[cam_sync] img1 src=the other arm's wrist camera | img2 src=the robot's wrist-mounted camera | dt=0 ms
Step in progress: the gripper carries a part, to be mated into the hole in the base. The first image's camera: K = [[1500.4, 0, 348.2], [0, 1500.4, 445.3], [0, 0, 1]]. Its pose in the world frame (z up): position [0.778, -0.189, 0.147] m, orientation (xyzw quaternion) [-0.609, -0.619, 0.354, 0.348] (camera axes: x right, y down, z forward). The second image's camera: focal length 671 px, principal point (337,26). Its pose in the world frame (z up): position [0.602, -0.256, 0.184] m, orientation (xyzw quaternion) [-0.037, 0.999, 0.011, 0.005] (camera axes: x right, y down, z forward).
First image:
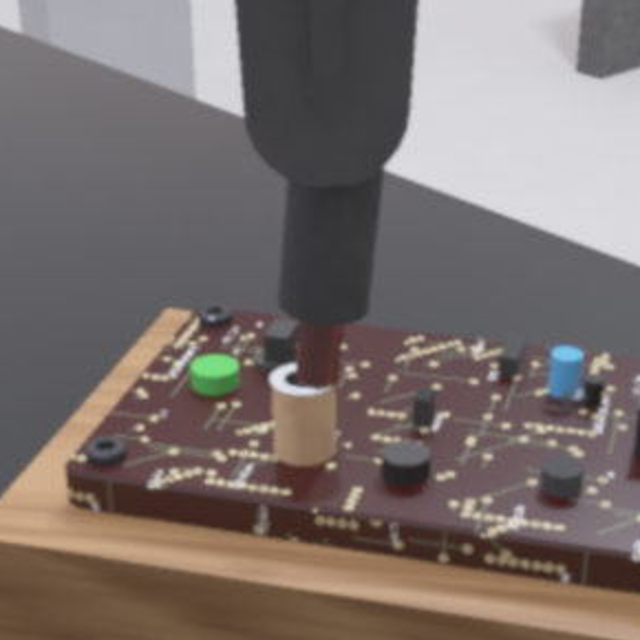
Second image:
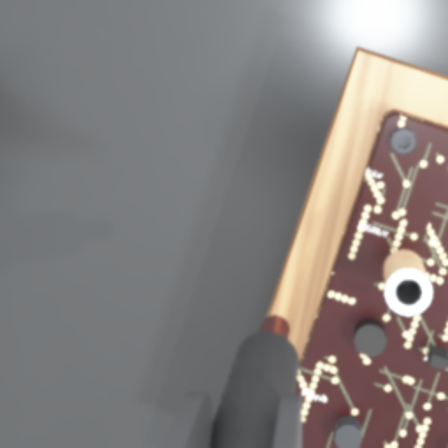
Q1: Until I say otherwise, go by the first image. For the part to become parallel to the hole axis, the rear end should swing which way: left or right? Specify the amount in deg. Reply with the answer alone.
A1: Left, 5 degrees

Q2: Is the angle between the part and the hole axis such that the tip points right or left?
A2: Left

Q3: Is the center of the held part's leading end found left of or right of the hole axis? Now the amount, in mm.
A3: Right, 1.7 mm

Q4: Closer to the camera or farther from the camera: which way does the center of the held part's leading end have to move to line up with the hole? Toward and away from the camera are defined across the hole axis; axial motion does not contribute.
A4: Farther

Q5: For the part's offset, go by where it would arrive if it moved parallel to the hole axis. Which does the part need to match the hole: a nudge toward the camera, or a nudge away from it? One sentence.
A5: It needs a nudge away from the camera.

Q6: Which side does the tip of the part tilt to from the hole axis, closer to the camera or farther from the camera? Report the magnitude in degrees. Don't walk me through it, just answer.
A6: Farther, 2 degrees
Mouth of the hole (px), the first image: (303,378)
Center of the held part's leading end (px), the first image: (316,382)
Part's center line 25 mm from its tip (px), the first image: (333,197)
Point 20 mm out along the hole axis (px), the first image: (301,251)
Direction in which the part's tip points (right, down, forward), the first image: [-0.09, 0.84, 0.53]
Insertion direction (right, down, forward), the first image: [0.00, 0.86, 0.51]
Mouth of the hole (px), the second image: (408,292)
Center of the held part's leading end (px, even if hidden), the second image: (275,326)
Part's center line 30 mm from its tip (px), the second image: (247,442)
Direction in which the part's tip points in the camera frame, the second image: [0.05, -0.11, 0.99]
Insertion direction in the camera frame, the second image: [0.01, -0.02, 1.00]
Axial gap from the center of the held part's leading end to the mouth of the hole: 13.3 mm
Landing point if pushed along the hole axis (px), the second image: (282,296)
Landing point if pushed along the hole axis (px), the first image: (317,472)

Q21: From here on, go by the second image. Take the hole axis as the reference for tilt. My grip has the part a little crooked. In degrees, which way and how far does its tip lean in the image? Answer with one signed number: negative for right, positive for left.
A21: -2°

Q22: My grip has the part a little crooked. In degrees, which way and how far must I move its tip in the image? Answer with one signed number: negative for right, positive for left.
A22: 2°
